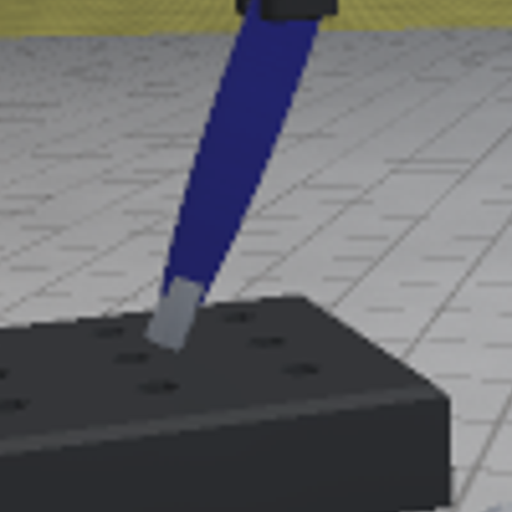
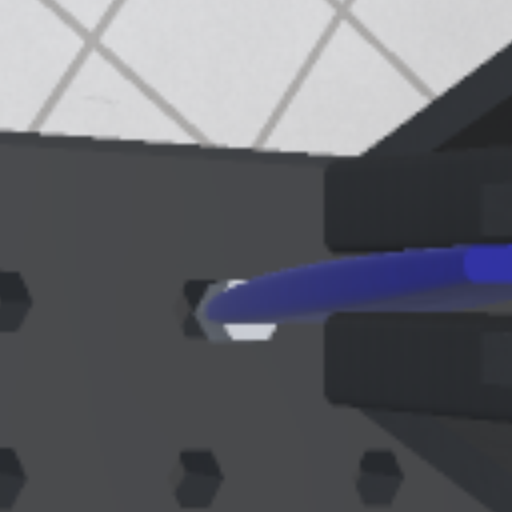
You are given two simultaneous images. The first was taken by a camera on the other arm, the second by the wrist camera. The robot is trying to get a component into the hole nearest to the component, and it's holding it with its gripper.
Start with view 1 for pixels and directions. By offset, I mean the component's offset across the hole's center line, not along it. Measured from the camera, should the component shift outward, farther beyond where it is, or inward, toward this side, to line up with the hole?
Inward
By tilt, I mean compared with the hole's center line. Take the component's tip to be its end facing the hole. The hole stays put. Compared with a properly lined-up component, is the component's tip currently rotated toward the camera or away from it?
The tip is rotated 3° toward the camera.
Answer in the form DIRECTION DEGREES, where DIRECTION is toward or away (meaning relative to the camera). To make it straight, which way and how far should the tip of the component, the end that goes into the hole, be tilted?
away 3
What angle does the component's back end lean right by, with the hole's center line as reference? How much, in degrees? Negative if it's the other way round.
+23
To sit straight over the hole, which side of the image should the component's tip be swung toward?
Right
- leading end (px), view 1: (164, 342)
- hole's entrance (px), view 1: (156, 387)
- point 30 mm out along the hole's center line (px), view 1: (144, 164)
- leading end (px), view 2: (226, 313)
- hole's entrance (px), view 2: (201, 308)
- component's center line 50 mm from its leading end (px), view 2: (405, 283)
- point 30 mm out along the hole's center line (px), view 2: (433, 315)
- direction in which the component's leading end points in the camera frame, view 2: [0.03, 0.06, 1.00]
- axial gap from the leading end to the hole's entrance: 0.58 cm
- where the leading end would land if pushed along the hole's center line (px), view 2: (187, 312)
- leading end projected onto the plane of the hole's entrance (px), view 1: (166, 385)
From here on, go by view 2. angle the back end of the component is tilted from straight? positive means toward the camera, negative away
+23°
